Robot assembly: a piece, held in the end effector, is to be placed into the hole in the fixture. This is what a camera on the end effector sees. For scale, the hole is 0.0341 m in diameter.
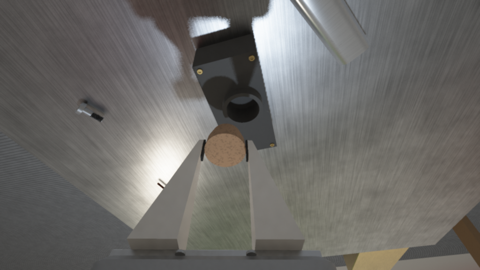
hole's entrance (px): (242, 110)
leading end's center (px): (226, 135)
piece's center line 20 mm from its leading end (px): (225, 148)
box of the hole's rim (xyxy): [226, 96, 259, 122]
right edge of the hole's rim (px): (259, 109)
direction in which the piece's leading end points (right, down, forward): [-0.01, -0.54, 0.84]
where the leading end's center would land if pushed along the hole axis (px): (226, 115)
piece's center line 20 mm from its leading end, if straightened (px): (226, 151)

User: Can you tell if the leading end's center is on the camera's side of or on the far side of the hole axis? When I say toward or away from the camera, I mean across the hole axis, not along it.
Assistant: far side

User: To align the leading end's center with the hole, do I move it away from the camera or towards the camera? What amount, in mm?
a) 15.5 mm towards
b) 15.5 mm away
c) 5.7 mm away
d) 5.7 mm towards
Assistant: d

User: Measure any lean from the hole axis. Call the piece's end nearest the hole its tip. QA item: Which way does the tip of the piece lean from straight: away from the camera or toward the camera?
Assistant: The tip leans 12° away from the camera.
